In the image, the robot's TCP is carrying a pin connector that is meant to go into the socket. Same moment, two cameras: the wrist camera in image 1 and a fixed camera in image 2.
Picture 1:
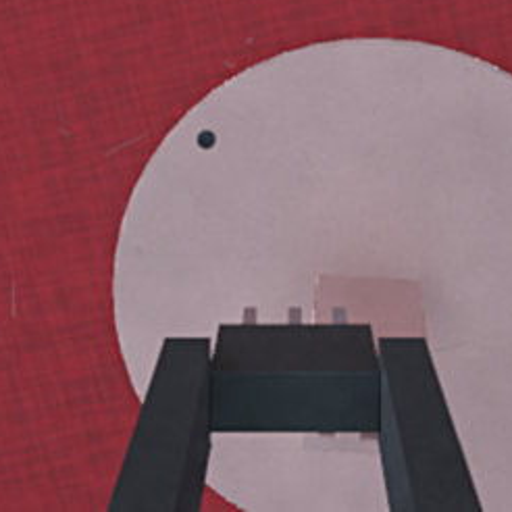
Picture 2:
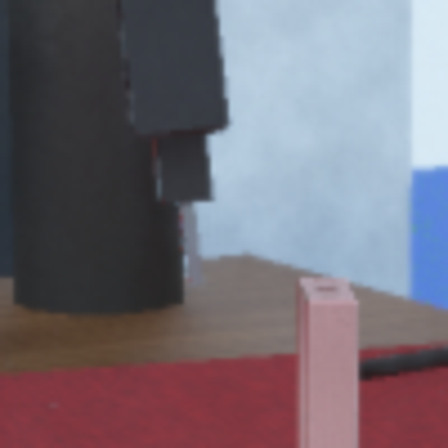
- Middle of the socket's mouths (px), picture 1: (370, 432)
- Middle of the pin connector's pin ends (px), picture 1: (294, 313)
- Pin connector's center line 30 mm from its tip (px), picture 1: (294, 396)
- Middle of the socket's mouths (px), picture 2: (327, 288)
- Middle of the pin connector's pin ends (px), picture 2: (194, 279)
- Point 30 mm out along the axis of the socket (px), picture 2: (327, 128)
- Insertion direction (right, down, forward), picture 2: [-0.01, 0.98, 0.20]
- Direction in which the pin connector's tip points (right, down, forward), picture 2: [0.09, 0.98, 0.14]
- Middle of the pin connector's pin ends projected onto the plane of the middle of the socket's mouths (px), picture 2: (194, 304)
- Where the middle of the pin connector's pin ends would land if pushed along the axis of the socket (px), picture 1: (296, 301)

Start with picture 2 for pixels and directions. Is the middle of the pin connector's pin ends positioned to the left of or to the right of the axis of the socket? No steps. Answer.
Left

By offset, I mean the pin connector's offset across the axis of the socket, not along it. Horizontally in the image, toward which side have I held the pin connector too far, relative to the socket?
The left.

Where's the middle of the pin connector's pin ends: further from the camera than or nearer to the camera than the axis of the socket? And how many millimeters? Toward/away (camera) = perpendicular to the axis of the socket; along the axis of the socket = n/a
Nearer, 15.8 mm

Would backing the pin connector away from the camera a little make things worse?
No

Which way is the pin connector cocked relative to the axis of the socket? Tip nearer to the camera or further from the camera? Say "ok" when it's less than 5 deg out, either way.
ok

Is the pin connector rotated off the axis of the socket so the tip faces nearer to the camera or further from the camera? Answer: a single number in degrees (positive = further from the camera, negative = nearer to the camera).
-3.7

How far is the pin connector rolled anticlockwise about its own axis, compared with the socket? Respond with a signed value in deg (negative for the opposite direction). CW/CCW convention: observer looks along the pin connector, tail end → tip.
1.4
